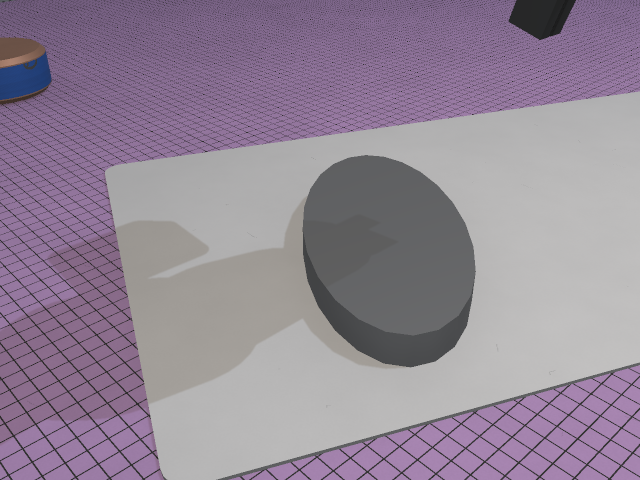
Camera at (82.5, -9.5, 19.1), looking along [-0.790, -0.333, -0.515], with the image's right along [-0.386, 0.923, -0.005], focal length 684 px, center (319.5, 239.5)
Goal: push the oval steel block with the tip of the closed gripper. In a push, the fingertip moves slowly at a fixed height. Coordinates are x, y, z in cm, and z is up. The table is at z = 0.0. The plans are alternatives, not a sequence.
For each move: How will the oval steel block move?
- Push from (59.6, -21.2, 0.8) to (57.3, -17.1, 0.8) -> It slides, and turns counterclockwise by about 20° (seen from above).
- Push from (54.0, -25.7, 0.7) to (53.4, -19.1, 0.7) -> It slides along with almost no turn.
